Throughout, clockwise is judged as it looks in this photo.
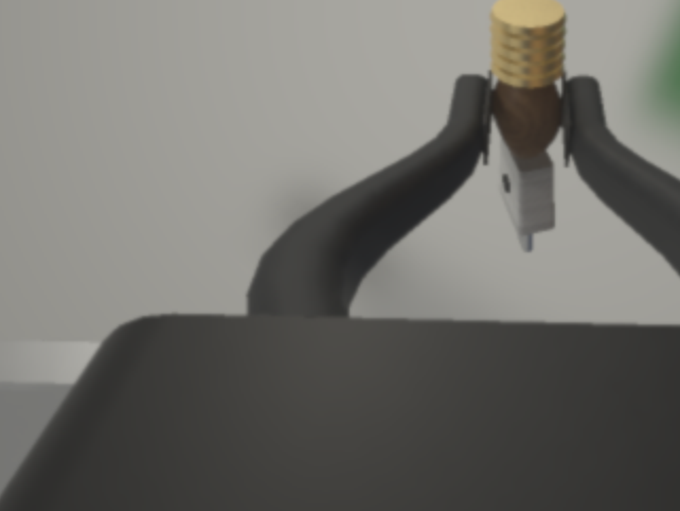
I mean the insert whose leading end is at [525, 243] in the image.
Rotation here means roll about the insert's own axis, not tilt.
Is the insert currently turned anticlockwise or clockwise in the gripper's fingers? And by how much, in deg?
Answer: 18° anticlockwise
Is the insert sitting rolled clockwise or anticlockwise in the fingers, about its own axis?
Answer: Anticlockwise
